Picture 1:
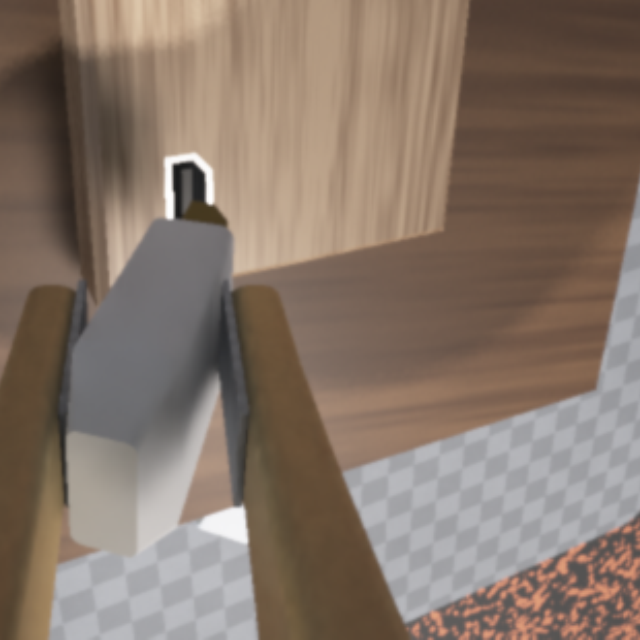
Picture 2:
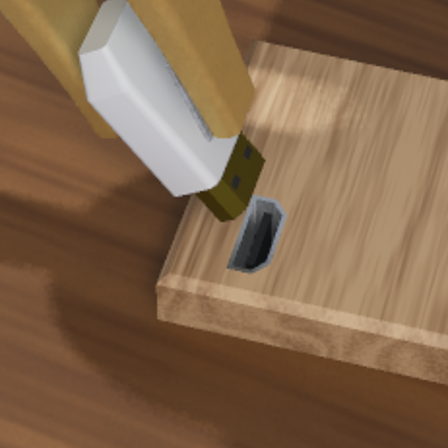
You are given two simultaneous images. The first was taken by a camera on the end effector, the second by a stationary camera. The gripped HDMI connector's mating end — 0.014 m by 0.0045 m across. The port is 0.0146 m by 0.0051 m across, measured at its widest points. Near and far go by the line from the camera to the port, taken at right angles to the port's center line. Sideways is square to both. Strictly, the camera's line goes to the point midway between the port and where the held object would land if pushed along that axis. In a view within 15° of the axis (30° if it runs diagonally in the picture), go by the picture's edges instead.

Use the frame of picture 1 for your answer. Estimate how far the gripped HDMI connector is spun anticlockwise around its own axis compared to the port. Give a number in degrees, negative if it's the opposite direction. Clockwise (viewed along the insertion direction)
-2.6
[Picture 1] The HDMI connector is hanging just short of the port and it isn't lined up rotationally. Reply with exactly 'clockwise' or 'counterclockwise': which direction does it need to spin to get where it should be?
counterclockwise
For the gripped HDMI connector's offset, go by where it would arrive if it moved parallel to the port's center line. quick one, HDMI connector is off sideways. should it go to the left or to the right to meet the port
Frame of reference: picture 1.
to the right
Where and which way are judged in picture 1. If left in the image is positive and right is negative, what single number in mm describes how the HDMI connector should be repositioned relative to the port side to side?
-2.0 mm
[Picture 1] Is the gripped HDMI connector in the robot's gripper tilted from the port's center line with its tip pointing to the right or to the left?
right
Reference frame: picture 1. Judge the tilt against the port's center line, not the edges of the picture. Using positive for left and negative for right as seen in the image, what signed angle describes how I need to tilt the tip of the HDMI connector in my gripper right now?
28.8°
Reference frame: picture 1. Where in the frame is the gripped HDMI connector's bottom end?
[208, 254]
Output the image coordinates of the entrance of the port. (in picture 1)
[189, 209]
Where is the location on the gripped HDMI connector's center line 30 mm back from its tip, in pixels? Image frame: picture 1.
[131, 429]
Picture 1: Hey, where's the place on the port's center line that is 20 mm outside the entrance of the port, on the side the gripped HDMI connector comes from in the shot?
[257, 281]
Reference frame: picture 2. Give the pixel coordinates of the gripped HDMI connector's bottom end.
[246, 187]
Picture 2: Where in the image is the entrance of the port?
[259, 235]
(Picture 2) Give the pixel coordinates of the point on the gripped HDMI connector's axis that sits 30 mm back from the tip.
[133, 57]
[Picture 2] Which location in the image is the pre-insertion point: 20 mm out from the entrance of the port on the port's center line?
[261, 152]
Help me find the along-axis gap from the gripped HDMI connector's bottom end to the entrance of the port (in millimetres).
11.6 mm
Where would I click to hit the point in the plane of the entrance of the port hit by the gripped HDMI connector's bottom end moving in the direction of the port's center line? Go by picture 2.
[245, 234]
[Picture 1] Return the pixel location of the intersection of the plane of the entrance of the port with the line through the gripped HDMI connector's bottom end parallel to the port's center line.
[174, 215]
